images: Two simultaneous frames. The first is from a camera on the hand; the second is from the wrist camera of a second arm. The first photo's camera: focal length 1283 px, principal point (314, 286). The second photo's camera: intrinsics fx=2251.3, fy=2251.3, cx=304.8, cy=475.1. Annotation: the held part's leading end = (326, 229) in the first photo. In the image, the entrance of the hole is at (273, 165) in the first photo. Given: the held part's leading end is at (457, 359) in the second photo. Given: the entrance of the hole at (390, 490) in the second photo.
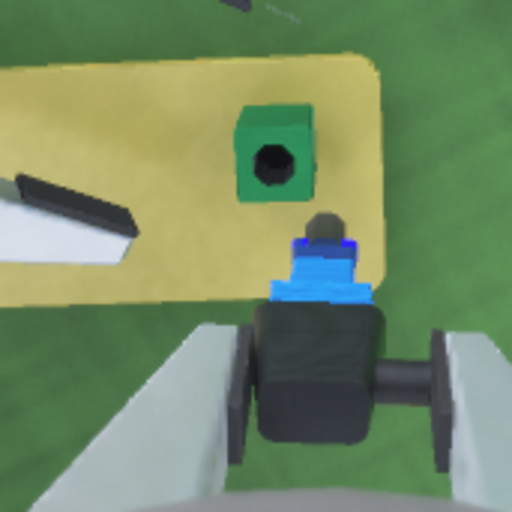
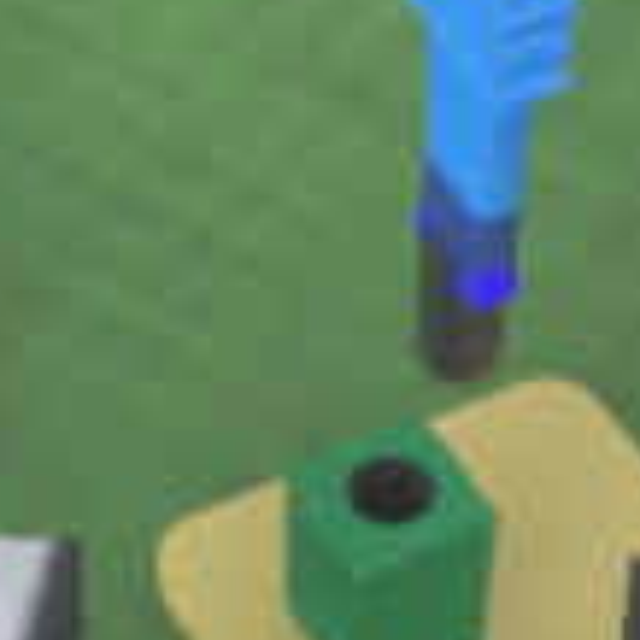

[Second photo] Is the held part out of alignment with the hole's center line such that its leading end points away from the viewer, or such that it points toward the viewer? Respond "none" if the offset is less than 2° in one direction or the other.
none

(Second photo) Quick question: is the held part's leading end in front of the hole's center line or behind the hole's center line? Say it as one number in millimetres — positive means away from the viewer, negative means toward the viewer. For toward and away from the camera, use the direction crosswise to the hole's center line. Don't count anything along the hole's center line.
12.8

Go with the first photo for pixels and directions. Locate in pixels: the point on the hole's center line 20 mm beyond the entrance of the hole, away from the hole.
(265, 199)

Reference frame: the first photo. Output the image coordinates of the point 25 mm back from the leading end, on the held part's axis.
(322, 281)

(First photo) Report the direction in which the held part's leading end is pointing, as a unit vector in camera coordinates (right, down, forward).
[0.03, -0.34, 0.94]

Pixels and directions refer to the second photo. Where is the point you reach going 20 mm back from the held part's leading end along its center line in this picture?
(472, 175)

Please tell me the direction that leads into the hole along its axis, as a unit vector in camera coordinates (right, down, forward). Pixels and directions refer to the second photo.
[-0.01, 0.65, 0.76]

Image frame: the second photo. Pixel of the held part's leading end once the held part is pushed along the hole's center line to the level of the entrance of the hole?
(456, 374)

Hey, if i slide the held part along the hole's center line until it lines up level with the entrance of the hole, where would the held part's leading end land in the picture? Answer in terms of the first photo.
(326, 226)
